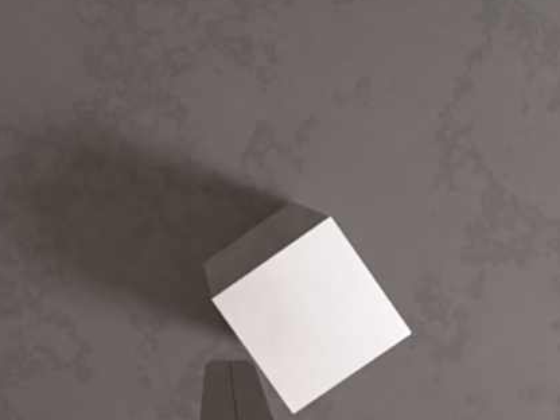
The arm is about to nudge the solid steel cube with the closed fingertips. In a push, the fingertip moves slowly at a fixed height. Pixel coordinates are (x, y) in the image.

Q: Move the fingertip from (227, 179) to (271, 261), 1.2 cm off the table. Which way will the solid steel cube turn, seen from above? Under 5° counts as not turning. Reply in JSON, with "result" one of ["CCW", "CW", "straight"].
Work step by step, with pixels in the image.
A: In the image, it goes mostly down.
The center of mass is at (292, 293). Projected to the push's height, it's at (285, 284).
The push's line passes through the center of mass.
Pushing down, through the center of mass, slides it with almost no turn.
Answer: {"result": "straight"}
